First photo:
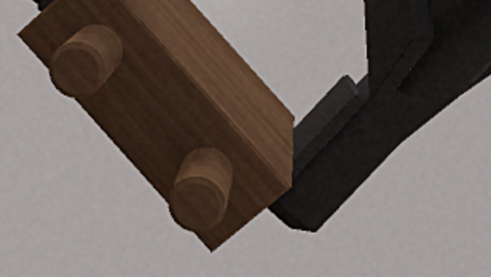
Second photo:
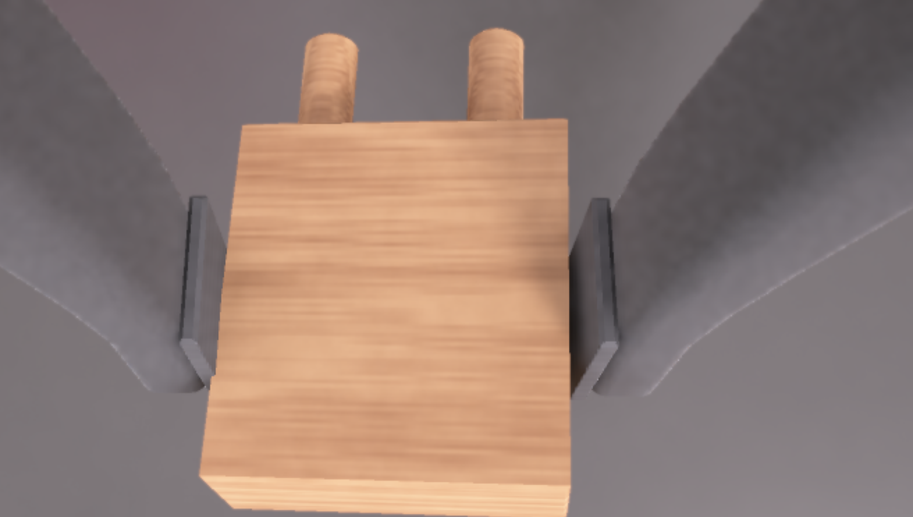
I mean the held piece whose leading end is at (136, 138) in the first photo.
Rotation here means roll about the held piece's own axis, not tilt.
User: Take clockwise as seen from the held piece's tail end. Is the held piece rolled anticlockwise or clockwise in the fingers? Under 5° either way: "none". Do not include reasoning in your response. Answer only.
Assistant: Anticlockwise
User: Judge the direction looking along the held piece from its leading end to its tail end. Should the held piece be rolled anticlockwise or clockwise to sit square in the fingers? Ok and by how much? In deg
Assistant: Anticlockwise, 6°
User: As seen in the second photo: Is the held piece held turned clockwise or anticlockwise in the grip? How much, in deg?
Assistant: Anticlockwise, 6°
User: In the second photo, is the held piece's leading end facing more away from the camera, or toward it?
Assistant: Away
